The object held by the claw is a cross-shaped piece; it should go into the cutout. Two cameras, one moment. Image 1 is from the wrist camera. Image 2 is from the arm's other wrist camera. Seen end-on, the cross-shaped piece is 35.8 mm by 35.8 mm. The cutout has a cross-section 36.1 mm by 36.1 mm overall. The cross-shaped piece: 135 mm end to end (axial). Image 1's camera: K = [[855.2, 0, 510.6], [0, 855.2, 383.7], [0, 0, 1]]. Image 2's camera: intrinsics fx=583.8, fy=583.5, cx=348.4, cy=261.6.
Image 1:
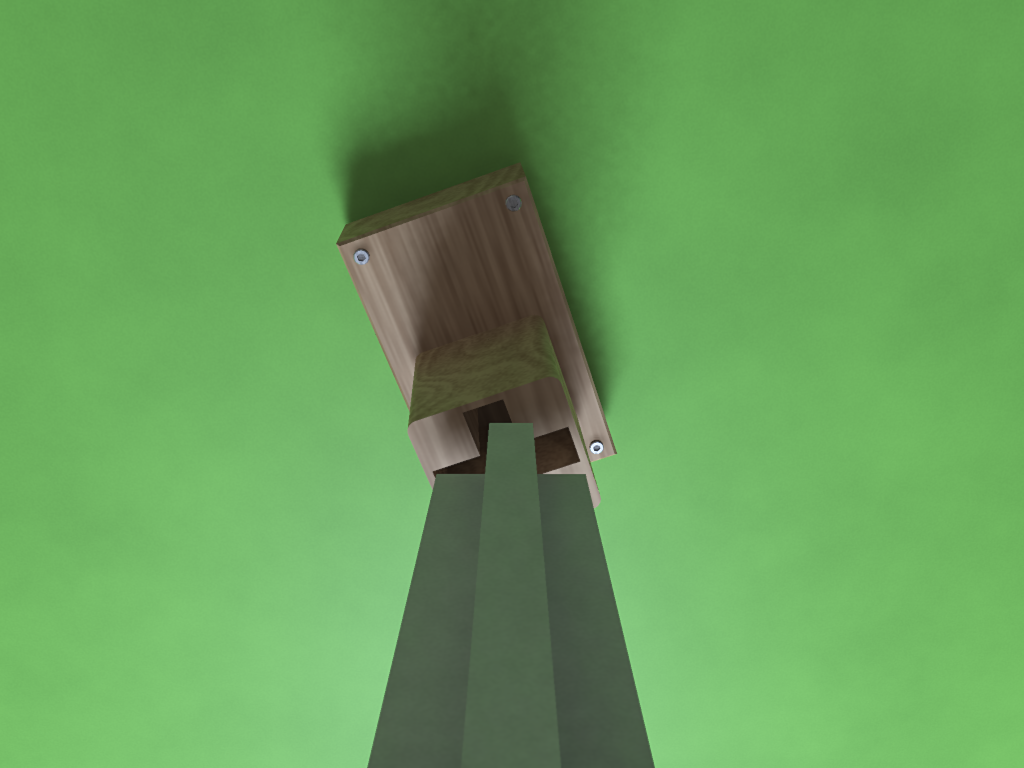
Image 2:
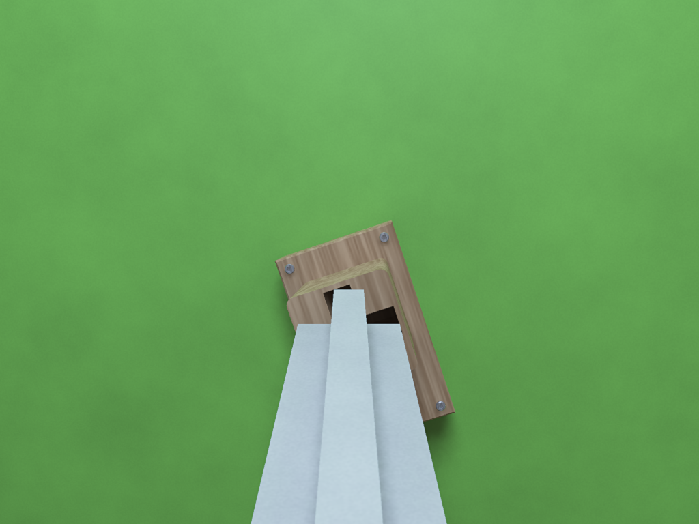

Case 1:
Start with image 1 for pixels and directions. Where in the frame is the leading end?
[511, 494]
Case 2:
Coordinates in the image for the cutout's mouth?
[506, 466]
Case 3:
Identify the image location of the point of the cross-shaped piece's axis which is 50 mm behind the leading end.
[511, 596]
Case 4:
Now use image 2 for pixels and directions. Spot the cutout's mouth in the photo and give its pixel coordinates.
[351, 334]
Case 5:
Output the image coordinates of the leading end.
[348, 337]
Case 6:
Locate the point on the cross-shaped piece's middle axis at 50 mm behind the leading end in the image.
[348, 408]
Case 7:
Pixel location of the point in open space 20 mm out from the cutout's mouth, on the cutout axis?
[348, 347]
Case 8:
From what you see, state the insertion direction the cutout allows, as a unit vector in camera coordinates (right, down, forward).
[0.06, -0.10, 0.99]
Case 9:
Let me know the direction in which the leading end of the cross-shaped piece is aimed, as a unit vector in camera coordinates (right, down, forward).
[0.00, -0.26, 0.97]
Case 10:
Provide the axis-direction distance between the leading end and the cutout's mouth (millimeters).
11.4 mm
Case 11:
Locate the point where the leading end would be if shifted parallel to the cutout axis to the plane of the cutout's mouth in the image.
[350, 330]
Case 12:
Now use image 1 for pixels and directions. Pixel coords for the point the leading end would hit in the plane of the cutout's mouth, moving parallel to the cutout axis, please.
[508, 470]
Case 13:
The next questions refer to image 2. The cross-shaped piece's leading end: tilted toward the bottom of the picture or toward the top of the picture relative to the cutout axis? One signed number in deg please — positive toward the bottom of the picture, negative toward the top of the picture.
-9
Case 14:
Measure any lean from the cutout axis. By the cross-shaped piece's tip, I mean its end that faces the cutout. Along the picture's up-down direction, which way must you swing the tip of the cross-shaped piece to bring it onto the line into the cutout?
Downward
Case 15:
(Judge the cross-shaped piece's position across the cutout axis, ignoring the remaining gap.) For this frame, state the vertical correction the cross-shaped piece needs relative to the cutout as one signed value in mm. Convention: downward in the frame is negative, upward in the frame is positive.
-1.2 mm
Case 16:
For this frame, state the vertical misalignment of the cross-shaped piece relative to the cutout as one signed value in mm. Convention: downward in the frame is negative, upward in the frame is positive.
+1.2 mm
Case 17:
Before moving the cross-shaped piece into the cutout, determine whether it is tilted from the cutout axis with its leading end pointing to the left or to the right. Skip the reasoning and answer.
Left
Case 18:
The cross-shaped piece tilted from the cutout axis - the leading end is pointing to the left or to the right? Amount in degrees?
Left, 3 degrees
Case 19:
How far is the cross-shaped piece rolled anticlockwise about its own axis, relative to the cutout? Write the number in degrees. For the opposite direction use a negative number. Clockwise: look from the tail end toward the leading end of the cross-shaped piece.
-19
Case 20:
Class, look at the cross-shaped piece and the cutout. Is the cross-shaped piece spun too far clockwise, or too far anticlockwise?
clockwise
